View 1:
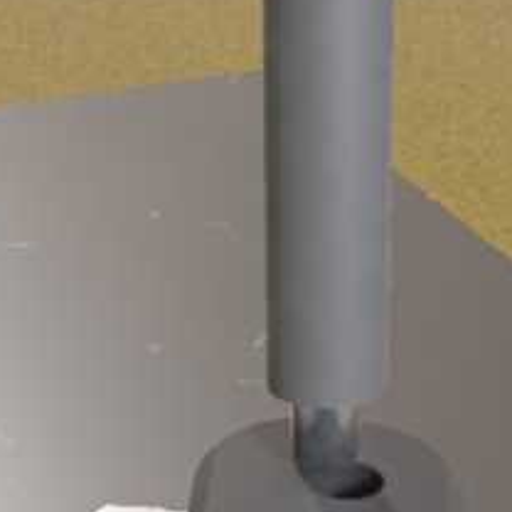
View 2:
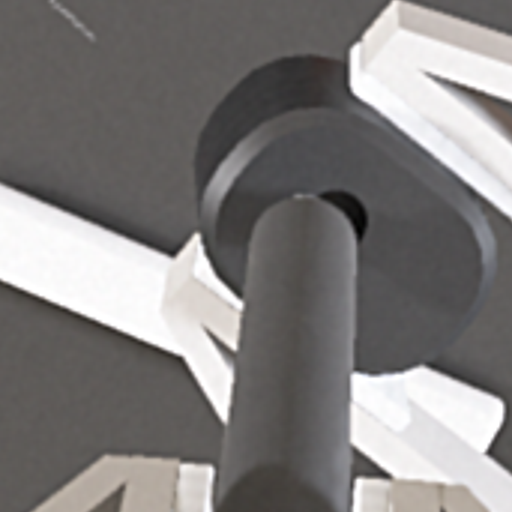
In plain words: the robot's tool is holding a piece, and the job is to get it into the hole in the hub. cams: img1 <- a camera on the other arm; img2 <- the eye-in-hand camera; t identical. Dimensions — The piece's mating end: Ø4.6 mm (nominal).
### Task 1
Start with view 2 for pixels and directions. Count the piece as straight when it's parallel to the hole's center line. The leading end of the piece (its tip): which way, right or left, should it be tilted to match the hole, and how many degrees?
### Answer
Left, 5°

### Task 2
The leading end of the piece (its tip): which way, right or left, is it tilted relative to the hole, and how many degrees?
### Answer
Right, 5°

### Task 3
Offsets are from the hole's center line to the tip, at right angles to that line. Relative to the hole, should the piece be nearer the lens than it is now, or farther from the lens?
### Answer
Farther

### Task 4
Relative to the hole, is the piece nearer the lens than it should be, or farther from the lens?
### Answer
Nearer

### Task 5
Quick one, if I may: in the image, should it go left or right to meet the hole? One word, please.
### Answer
right

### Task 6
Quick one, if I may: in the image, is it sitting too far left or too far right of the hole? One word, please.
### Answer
left

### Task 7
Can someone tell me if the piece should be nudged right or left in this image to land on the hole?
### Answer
It should be nudged right.
